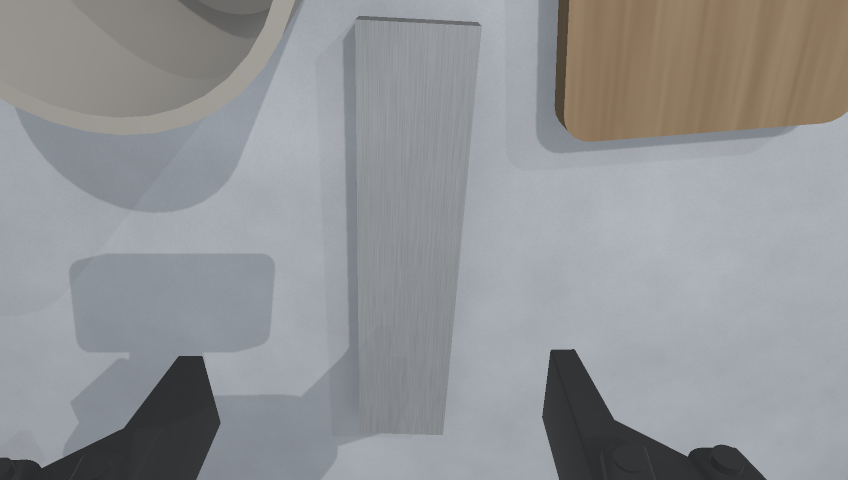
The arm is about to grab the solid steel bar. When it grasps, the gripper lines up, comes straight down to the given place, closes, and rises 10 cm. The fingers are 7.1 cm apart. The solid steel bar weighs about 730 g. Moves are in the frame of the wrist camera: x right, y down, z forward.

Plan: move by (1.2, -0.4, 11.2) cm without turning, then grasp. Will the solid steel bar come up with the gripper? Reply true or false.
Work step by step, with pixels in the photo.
Open fingertips: (345, 305) and (512, 302)
Their height above the table: 0.7 cm
Way in: clear.
The fingers overlap it by 0.6 cm from their tips.
Width at the pads: 4.0 cm
Once gripped, the pads press on it head-on.
Weight: about 730 g
Center of mass: (408, 262), 2.0 cm horizontally from the middle of where it's gripped
The pads can hold that.
Answer: true

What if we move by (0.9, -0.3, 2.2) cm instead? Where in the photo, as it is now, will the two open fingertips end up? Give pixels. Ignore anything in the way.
(283, 356) and (562, 351)

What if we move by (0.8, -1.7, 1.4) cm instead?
(270, 304) and (567, 299)

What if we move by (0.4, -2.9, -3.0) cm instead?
(161, 260) and (619, 252)

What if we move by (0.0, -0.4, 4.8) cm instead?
(275, 331) and (509, 327)
